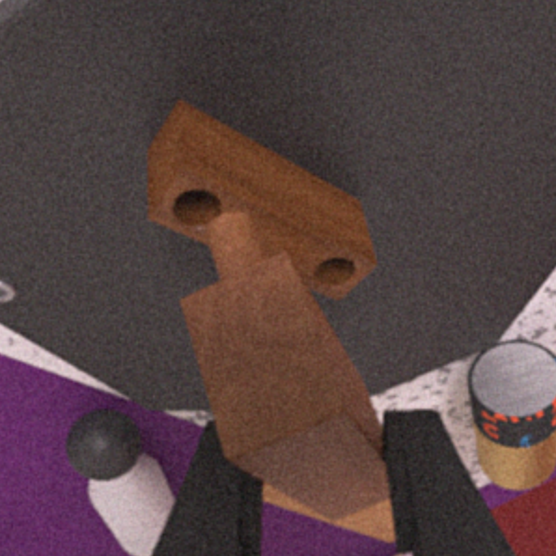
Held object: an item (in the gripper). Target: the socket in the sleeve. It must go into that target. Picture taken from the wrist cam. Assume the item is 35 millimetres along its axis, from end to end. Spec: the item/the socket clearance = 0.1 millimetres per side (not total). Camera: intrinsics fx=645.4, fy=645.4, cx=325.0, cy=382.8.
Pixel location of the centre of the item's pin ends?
(263, 274)
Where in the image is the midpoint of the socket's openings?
(271, 243)
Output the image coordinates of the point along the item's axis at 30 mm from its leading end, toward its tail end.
(324, 444)
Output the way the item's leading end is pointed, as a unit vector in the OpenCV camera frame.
[-0.33, -0.85, 0.41]
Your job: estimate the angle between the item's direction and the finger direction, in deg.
25°
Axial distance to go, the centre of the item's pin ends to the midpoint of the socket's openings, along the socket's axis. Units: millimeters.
5.9 mm
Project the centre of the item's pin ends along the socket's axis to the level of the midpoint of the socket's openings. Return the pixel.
(259, 248)
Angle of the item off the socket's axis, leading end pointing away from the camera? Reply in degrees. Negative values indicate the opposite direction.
-8
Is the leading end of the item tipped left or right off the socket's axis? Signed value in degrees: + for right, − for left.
-10
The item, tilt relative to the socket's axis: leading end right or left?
Left
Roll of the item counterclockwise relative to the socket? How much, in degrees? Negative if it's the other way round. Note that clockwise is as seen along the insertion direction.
-33
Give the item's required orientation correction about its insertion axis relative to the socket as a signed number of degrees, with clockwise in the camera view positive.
-33°
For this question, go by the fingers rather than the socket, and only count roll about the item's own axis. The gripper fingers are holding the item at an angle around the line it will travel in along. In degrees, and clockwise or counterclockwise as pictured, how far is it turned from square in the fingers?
15 degrees, counterclockwise
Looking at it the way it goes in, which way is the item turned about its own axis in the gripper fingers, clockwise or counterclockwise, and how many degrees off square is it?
15° counterclockwise
